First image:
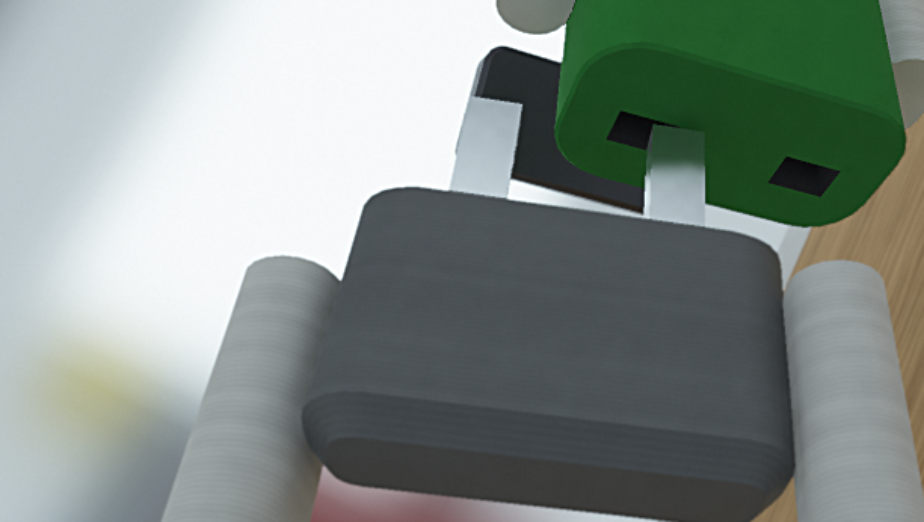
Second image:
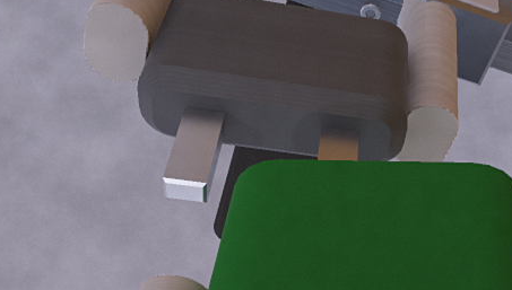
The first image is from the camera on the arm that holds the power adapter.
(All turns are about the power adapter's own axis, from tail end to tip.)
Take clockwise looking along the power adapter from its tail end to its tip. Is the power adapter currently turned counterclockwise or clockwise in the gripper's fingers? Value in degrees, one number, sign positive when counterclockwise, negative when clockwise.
-10

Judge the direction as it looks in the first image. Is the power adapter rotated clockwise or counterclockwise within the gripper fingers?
clockwise

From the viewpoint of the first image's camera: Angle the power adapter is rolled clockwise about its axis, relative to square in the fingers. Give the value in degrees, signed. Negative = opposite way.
10
